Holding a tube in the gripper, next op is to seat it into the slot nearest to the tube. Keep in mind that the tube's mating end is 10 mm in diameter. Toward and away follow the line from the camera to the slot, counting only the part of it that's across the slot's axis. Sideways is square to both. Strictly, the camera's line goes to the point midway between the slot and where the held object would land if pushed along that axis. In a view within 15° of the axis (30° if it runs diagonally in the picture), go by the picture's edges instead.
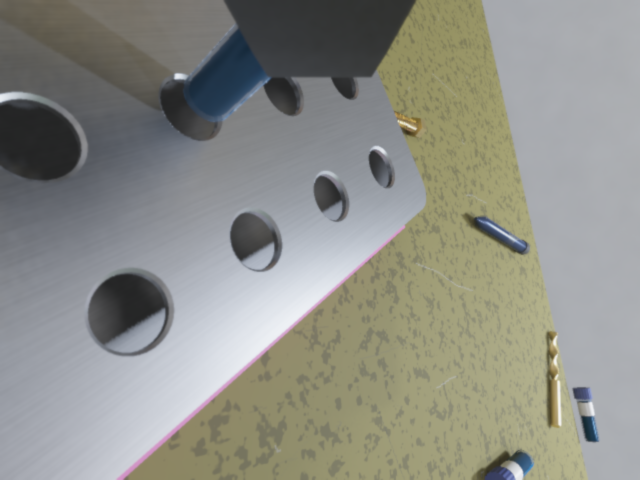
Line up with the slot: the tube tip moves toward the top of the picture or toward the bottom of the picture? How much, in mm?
Up, 0.5 mm
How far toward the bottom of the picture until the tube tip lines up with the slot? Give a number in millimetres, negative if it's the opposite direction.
-0.5
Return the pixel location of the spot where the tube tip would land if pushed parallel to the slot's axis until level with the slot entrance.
[195, 108]
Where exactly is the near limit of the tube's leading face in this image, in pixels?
[192, 110]
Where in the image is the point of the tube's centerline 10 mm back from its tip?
[234, 70]
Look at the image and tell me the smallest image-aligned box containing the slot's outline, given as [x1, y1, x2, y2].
[162, 77, 219, 137]
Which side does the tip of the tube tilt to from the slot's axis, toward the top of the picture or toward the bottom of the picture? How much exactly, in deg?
Down, 4°
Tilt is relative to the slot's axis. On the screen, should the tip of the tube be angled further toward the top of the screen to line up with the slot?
Yes
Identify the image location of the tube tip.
[204, 100]
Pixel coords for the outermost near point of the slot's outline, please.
[173, 123]
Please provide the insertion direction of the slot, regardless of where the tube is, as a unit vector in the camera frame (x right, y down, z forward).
[-0.72, 0.22, 0.66]
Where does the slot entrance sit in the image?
[192, 107]
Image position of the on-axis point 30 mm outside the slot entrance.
[294, 21]
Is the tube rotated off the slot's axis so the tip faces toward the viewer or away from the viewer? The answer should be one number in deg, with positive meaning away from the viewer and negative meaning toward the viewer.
-6
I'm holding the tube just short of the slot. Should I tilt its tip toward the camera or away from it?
Away from the camera.
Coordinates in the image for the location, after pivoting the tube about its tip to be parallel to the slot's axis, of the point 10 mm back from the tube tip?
[234, 76]
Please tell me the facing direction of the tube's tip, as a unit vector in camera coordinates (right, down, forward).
[-0.71, 0.33, 0.62]
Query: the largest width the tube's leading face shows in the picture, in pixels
50 px
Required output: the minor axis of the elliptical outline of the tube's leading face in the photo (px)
30 px
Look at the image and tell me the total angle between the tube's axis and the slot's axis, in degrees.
7°
